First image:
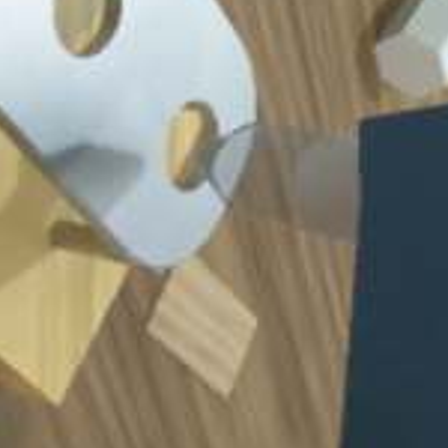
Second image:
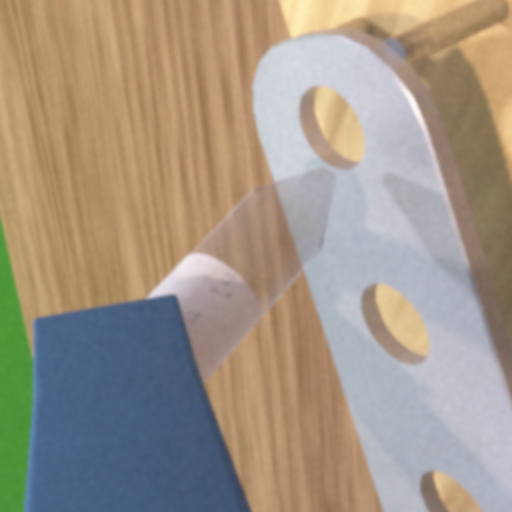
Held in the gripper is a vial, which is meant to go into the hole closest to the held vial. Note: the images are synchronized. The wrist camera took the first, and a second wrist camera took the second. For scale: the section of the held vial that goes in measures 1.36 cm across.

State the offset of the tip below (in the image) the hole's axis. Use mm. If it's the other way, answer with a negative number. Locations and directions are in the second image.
6.6
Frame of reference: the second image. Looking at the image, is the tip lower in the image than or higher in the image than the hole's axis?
lower
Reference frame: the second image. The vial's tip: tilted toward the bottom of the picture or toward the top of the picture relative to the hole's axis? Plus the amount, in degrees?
16° up
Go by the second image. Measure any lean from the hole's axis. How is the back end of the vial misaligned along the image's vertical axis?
Tilted down
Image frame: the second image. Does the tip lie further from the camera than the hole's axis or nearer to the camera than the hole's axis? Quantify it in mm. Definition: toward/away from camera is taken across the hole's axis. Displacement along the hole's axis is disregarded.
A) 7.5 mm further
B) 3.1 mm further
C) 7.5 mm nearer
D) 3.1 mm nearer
D
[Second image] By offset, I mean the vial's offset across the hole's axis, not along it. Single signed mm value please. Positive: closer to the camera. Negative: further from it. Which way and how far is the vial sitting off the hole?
3.1
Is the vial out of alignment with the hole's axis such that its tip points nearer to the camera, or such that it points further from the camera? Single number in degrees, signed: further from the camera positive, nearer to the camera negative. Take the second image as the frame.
5
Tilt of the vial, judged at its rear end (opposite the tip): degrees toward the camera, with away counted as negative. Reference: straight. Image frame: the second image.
5°
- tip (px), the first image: (202, 158)
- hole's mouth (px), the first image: (192, 145)
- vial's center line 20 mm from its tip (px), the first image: (289, 176)
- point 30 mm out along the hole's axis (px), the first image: (355, 171)
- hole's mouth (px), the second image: (330, 128)
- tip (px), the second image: (326, 175)
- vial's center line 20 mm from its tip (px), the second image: (253, 254)
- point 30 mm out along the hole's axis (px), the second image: (183, 197)
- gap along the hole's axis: 7.2 mm
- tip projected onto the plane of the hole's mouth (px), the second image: (360, 159)
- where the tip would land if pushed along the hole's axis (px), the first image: (164, 152)
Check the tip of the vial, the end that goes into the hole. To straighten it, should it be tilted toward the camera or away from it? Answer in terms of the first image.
Toward the camera
